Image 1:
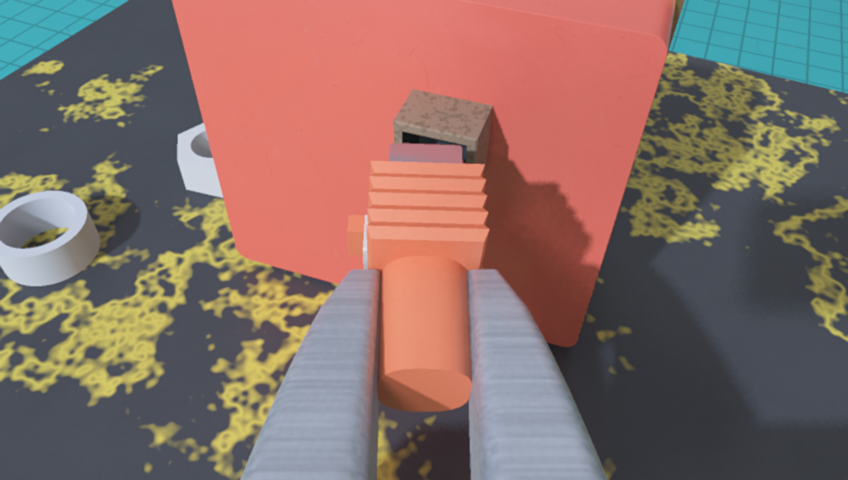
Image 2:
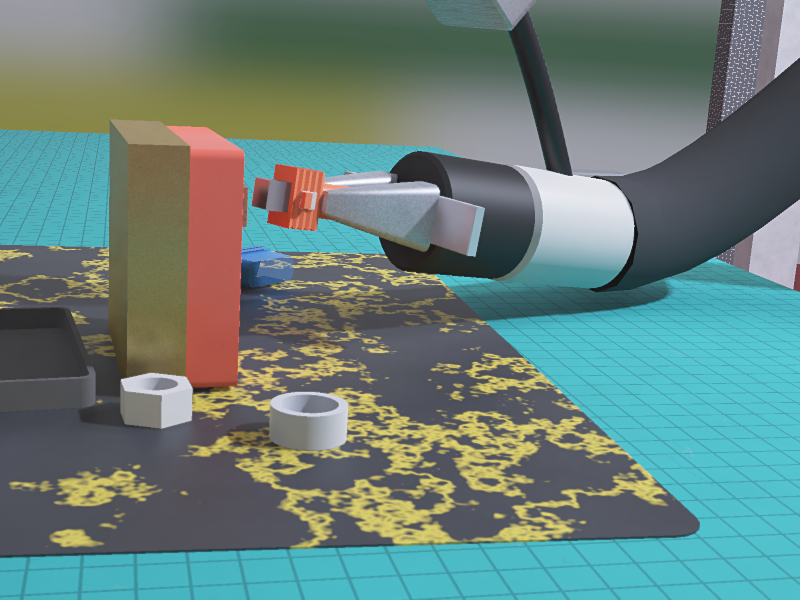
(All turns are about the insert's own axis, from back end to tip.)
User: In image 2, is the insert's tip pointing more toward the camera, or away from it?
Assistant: toward
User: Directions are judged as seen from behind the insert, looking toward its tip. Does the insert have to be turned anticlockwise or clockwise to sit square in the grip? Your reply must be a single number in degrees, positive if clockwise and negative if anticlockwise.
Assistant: -3
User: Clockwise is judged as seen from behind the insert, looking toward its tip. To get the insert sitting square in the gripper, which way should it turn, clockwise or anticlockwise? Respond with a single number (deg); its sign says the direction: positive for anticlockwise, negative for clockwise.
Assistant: 3
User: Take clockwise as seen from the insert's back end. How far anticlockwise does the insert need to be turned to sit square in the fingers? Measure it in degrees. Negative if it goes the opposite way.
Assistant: 3
